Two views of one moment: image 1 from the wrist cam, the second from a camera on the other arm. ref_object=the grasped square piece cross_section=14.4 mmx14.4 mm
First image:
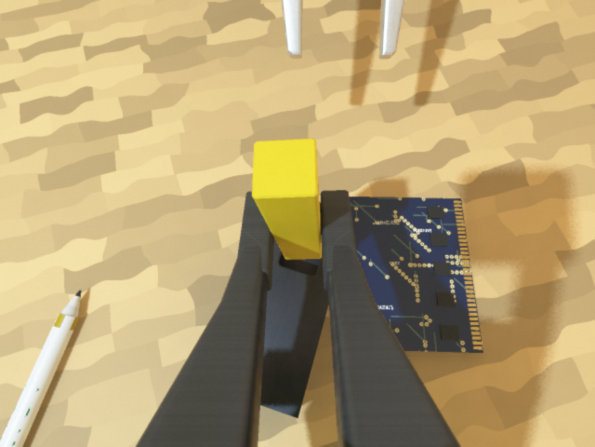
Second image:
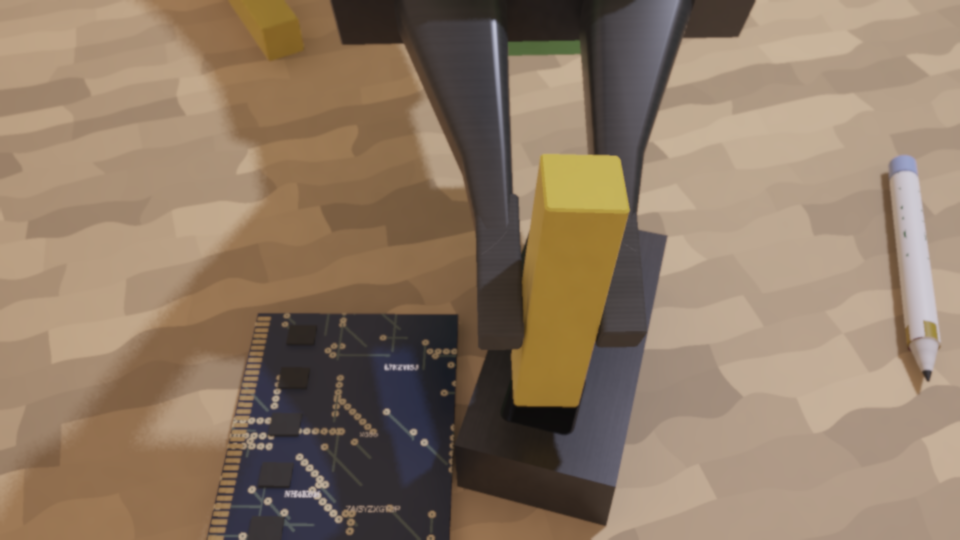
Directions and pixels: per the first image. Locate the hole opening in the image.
(302, 251)

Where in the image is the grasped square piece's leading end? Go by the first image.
(303, 241)

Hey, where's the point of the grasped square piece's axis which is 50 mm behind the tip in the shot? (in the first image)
(289, 188)

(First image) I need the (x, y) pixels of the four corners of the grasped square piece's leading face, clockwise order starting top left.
(286, 225), (319, 224), (320, 257), (286, 258)

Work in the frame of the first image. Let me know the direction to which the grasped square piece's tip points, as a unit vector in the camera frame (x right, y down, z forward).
[0.08, 0.32, 0.94]

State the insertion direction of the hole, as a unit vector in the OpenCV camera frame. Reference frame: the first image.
[0.02, 0.33, 0.94]

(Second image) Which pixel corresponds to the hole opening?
(543, 396)

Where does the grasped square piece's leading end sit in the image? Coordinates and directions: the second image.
(544, 379)

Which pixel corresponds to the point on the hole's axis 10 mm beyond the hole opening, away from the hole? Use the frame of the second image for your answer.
(545, 373)

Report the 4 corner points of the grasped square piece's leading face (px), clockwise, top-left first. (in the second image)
(513, 354), (571, 355), (576, 405), (515, 404)

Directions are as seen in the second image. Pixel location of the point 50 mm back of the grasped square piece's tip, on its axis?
(574, 227)

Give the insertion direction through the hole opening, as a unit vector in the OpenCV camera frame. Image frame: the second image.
[0.01, 0.65, 0.76]

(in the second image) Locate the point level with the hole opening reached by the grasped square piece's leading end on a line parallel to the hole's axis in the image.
(542, 402)

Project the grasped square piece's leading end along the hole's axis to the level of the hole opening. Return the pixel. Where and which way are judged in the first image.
(303, 248)

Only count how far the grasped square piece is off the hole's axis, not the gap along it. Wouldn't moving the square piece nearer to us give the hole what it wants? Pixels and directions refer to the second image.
No

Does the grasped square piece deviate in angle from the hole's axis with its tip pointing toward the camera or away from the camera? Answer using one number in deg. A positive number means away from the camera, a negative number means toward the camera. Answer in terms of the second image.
-1.1

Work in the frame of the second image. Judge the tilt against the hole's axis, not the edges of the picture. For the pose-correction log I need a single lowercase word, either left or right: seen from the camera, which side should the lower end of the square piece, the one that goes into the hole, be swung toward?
right

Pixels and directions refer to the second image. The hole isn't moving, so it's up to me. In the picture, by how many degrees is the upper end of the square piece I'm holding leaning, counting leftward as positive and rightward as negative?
-3.6°

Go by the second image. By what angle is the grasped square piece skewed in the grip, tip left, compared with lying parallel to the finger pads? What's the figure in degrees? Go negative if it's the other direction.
3.8

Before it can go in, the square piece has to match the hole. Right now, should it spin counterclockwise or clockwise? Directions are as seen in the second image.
clockwise

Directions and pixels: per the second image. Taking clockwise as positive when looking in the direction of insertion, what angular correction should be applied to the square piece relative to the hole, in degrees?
17.4°

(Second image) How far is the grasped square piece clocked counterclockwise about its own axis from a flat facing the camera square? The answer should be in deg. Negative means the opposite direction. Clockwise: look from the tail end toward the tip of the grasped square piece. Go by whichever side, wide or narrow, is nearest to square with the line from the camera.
13.3

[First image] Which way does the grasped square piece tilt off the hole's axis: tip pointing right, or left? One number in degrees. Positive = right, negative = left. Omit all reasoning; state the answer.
3.8

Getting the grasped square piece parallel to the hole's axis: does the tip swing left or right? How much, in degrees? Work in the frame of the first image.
left, 3.8 degrees
